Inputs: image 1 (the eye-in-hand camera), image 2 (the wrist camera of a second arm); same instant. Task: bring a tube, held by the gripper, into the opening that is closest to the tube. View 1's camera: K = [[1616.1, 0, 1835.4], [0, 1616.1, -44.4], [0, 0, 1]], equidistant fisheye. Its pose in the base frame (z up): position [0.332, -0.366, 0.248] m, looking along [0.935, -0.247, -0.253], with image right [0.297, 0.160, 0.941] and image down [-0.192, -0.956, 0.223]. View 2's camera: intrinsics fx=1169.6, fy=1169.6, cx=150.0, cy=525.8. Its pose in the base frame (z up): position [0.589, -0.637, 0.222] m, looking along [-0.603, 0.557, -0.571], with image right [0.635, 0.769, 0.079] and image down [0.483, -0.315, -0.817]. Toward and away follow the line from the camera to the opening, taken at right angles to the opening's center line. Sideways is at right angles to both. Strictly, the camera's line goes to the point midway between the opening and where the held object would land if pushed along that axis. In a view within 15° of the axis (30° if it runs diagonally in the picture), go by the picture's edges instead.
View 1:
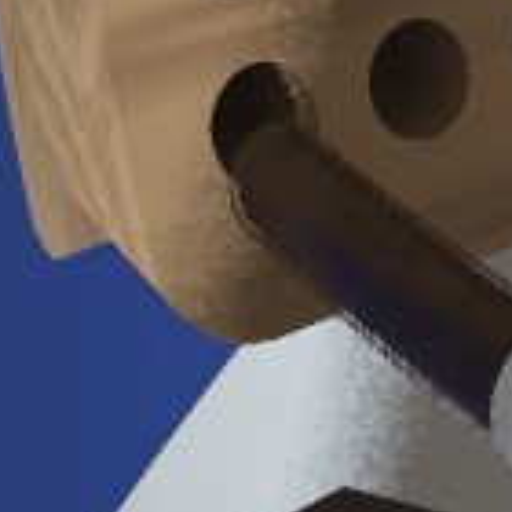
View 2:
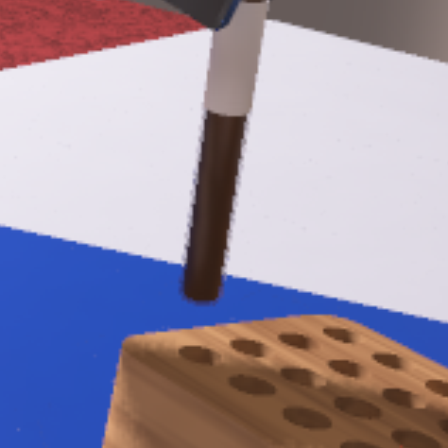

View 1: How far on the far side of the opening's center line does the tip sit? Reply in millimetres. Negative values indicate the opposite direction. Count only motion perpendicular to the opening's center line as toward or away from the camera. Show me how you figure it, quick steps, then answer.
View 1: tip at x=275, y=177, opening at x=265, y=127
View 2: tip at x=199, y=296, opening at x=201, y=355
Let g be the gap along the axis, d the offset away from view 1's camera, and s the offset downward in view 1
s ≈ 3.8 mm
In view 1 it looks 2.9 mm out along the axis: 0.34 g + 0.94 d - 0.03 s = 2.9
In view 2 it looks 15.1 mm out along the axis: 0.94 g - 0.35 d - 0.03 s = 15.1
Solving: g = 15.3 mm, d = -2.3 mm
=> -2.3
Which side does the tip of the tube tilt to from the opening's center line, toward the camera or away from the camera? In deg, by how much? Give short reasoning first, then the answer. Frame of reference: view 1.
If it were straight, the tube would be seen about 21° from end-on
It's seen about 31° from end-on
Its rear end leans 31 - 21 = 10° away from the camera, so its tip points toward the camera
=> 10° toward
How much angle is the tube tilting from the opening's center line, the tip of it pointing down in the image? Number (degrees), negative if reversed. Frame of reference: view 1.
-5
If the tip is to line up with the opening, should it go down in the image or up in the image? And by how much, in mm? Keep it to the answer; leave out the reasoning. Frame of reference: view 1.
3.8 mm up
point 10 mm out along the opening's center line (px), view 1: x=292, y=144
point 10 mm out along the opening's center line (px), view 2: x=209, y=320
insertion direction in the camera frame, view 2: [-0.19, 0.85, 0.48]
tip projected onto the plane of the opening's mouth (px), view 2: x=188, y=349
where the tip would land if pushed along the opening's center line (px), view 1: x=233, y=149
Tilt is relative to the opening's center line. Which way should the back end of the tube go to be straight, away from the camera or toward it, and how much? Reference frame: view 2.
Away from the camera, 10 degrees.
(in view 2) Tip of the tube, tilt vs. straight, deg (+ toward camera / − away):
-10°
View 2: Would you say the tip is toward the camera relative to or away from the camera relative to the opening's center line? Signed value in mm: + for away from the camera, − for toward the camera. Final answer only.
2.1
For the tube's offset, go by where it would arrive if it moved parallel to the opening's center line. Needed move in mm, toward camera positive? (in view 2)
2.1 mm
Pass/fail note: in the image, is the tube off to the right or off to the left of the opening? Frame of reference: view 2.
Off to the left
